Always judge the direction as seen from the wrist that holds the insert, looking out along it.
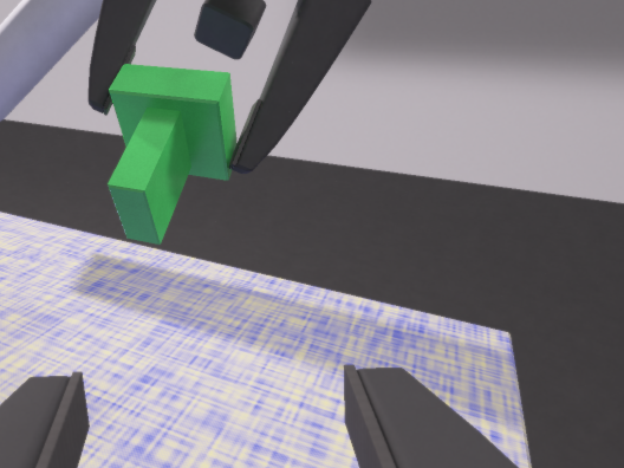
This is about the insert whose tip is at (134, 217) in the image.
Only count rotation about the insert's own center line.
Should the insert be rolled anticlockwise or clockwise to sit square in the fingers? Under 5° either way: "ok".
Anticlockwise

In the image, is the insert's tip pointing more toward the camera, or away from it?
Toward

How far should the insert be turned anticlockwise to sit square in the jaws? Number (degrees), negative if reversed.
25
